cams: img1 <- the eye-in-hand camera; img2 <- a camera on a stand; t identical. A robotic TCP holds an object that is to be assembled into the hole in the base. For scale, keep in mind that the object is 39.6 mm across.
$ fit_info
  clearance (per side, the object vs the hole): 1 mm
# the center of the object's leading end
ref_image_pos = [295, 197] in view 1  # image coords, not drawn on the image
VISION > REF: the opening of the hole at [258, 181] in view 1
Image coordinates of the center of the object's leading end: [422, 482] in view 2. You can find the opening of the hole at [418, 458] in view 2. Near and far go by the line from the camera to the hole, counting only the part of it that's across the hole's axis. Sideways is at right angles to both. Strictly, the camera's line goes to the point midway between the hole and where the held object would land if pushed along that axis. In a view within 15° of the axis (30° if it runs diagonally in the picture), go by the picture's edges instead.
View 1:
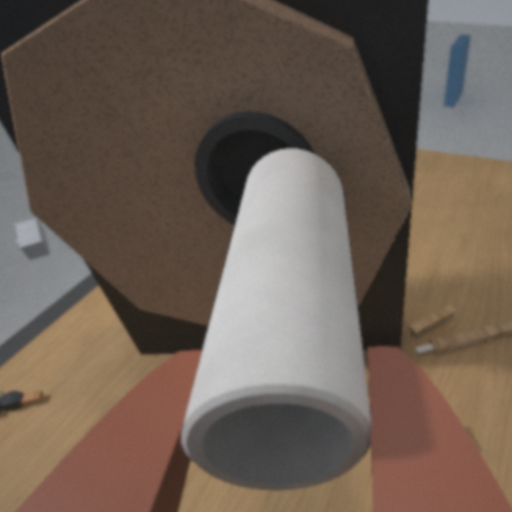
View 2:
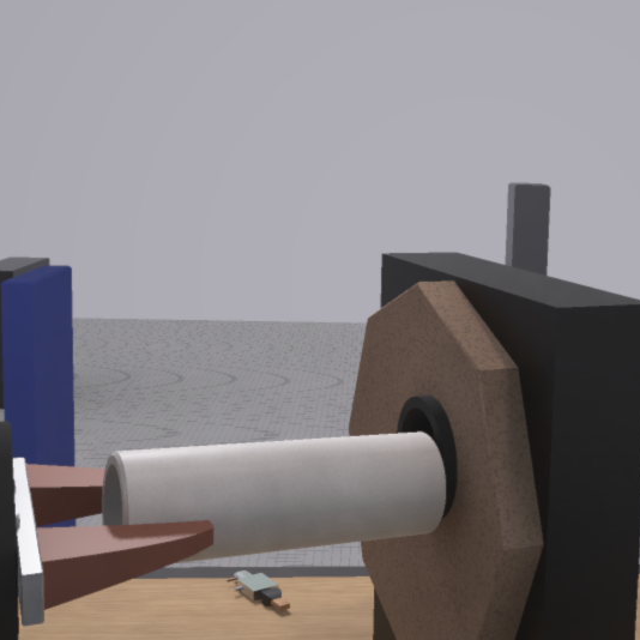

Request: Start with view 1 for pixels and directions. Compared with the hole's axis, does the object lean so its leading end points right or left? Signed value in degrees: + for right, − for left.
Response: -3
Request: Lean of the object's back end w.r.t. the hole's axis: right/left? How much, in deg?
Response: right, 3 degrees
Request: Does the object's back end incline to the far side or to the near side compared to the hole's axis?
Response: near side
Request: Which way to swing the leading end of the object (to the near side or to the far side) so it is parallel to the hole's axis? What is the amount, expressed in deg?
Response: near side, 4 degrees
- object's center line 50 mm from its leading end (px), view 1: [291, 266]
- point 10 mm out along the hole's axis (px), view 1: [254, 193]
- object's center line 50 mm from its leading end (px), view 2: [302, 493]
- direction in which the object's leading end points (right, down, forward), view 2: [0.86, 0.02, 0.50]
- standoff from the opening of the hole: 4.6 mm
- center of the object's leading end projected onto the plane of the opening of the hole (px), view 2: [432, 481]
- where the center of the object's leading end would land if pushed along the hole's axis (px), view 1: [296, 192]
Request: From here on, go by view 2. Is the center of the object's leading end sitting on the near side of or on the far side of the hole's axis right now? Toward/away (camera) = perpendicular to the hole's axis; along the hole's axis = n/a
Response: near side
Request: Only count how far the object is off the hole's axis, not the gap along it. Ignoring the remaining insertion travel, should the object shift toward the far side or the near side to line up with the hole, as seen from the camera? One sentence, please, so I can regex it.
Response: It should shift toward the far side.
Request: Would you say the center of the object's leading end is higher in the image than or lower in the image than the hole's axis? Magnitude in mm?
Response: lower, 9.7 mm
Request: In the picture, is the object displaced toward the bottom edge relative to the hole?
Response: Yes
